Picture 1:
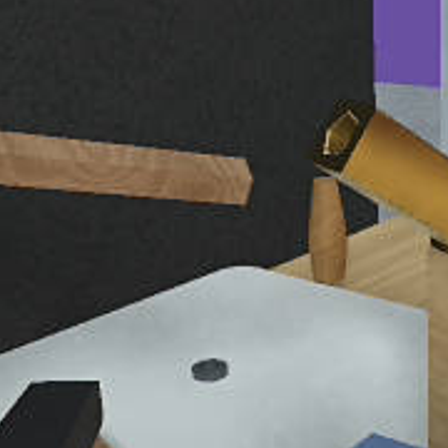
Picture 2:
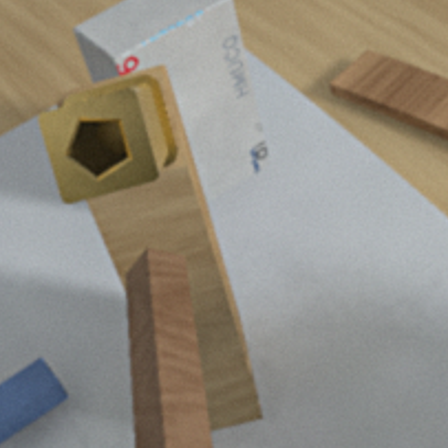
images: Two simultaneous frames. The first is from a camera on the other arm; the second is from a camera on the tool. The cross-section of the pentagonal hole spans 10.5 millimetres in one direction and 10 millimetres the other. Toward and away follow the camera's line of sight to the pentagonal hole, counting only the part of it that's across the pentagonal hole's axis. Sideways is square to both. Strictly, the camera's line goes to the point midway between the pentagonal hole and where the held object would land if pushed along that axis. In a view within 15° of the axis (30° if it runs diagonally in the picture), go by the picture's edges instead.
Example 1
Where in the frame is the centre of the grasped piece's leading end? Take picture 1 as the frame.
[243, 183]
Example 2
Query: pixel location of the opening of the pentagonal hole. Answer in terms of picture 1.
[340, 133]
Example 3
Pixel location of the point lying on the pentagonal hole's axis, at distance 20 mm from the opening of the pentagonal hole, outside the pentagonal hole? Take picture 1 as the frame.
[271, 89]
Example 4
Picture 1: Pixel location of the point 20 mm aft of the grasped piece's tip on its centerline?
[151, 174]
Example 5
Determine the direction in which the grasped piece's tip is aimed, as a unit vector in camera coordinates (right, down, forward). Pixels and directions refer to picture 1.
[0.84, 0.05, 0.54]
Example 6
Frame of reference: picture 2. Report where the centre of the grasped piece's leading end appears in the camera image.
[157, 271]
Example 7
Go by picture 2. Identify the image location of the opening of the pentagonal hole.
[98, 146]
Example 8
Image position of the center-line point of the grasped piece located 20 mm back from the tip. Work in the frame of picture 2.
[165, 348]
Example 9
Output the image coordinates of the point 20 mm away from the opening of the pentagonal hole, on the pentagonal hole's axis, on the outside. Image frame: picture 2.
[84, 157]
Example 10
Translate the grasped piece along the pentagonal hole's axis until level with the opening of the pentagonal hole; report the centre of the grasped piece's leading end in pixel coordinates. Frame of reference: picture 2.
[162, 250]
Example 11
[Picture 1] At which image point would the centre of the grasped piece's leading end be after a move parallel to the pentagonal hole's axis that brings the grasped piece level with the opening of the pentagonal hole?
[307, 219]
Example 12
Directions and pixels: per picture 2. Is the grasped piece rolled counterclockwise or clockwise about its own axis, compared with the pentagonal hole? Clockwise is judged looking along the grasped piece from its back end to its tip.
Clockwise
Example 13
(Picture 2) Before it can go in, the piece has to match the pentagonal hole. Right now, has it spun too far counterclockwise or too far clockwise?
clockwise
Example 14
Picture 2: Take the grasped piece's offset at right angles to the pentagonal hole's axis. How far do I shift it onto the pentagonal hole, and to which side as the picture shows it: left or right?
11 mm to the left
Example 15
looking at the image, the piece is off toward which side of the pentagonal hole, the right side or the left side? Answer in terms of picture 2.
the right side
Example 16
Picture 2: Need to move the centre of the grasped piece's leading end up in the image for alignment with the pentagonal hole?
Yes
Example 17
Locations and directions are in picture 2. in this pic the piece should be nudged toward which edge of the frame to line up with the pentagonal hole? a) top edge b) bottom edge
a
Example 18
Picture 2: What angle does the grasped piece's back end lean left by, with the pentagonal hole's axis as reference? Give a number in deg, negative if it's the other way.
-5
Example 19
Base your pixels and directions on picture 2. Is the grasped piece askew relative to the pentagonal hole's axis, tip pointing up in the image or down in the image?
Up
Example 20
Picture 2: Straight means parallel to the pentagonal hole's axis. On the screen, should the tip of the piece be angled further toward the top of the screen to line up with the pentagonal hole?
No
